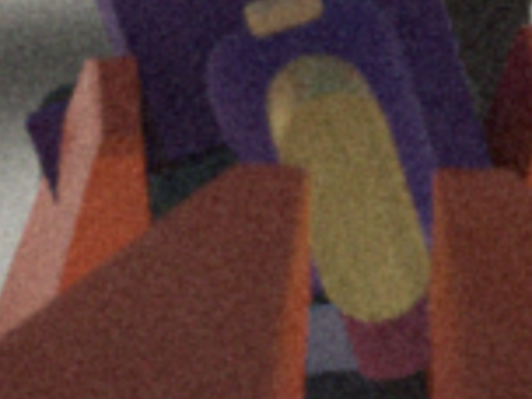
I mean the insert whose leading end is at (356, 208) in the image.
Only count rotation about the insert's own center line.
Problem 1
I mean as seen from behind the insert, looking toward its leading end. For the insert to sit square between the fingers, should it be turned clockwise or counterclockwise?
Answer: counterclockwise
